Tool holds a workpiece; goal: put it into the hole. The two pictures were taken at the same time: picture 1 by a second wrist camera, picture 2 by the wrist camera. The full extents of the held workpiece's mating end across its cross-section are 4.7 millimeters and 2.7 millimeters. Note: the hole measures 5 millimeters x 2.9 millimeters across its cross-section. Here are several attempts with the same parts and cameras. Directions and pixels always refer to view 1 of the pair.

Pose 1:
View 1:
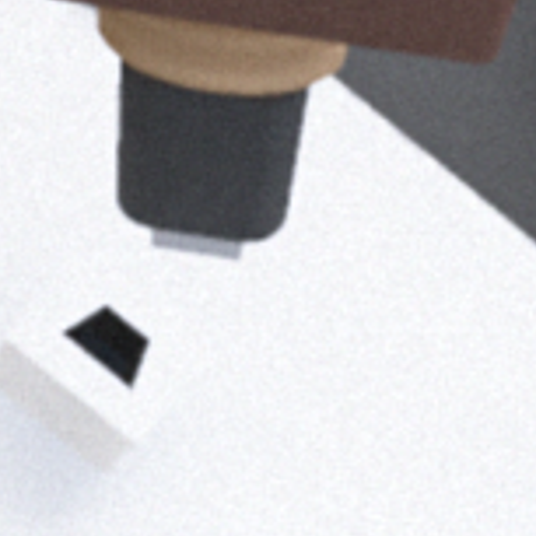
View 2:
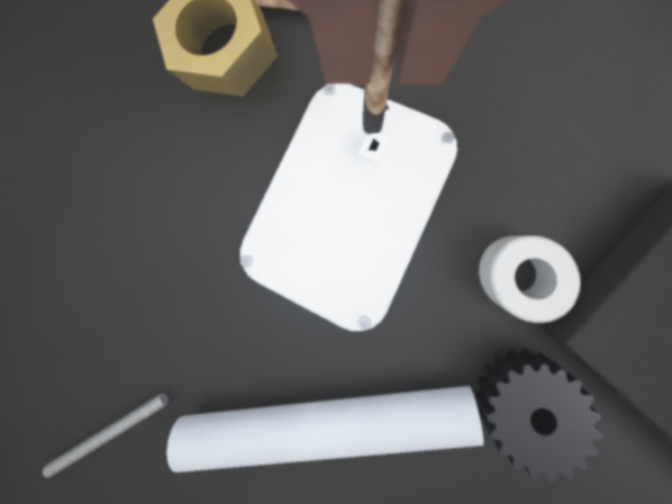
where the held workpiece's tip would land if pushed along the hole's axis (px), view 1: (112, 342)

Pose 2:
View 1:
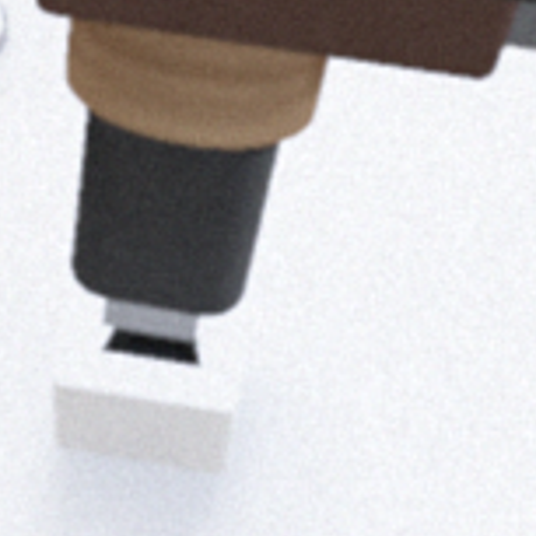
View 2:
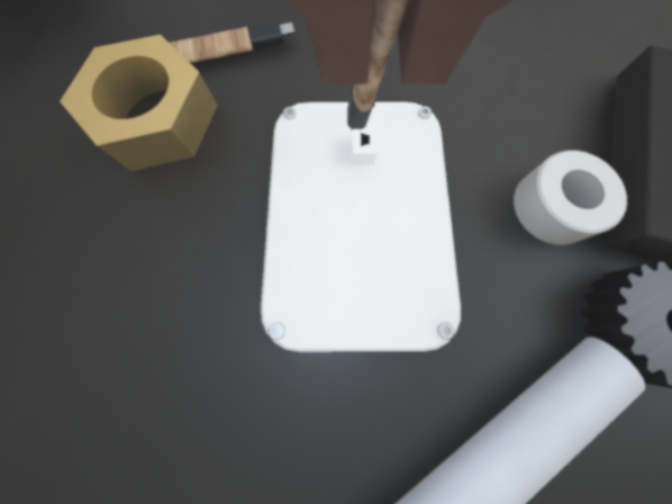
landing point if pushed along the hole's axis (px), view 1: (146, 395)
